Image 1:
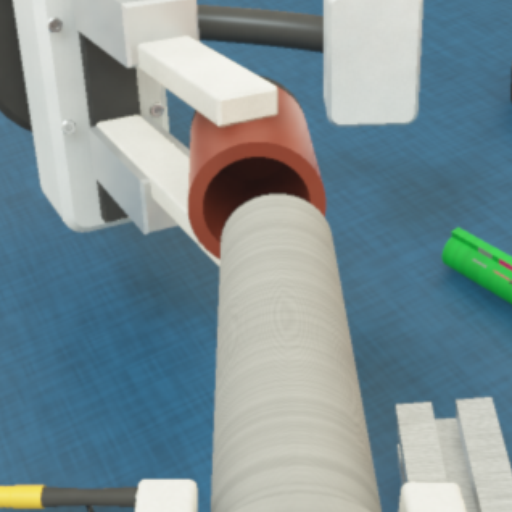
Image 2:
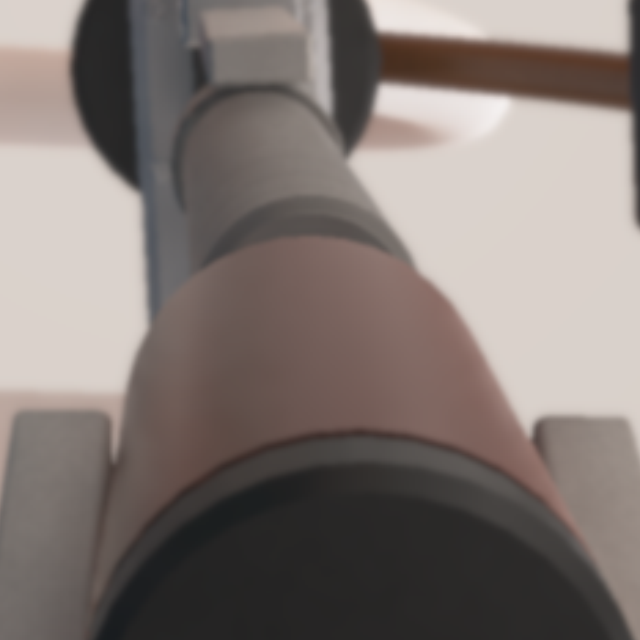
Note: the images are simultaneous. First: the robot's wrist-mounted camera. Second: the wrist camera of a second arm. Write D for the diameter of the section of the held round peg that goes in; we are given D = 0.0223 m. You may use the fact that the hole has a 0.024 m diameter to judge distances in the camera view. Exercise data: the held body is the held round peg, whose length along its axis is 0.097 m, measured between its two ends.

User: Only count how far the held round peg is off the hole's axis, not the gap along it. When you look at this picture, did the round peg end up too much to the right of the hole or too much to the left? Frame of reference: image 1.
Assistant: right

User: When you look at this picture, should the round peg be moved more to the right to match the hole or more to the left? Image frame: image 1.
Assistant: left

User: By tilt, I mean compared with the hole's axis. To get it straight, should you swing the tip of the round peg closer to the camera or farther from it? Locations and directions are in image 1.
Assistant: farther

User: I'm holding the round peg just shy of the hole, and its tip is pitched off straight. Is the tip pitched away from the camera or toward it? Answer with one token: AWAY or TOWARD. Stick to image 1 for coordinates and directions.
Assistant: TOWARD

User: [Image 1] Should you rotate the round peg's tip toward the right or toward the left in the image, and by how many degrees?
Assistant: Toward the left, 1.9°

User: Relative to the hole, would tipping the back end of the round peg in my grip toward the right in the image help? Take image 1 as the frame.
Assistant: Yes

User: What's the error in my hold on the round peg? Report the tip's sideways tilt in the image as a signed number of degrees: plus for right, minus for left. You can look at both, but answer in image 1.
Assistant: 1.9°

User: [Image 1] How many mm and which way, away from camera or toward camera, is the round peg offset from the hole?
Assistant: 1.1 mm toward the camera.
